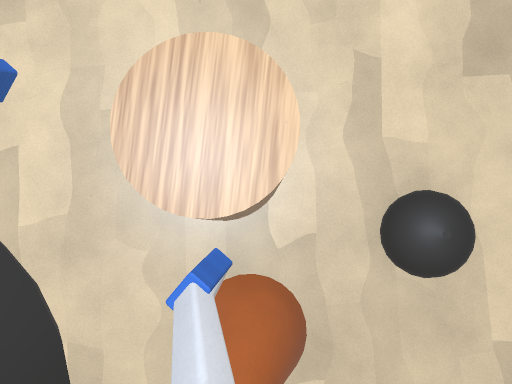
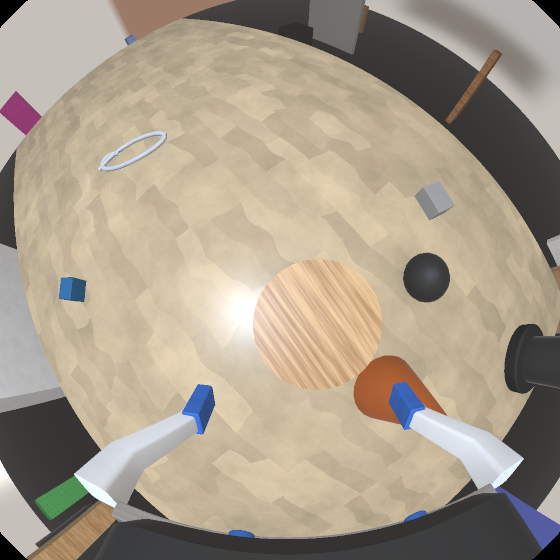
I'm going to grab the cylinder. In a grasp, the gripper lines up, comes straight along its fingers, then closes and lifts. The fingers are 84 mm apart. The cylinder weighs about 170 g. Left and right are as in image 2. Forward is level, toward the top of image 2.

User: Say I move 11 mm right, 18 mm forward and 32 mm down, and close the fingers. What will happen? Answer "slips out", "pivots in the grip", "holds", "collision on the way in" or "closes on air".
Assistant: holds

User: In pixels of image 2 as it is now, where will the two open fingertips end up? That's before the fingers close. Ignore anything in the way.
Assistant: (246, 351) and (385, 349)

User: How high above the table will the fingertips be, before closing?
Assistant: 60 mm
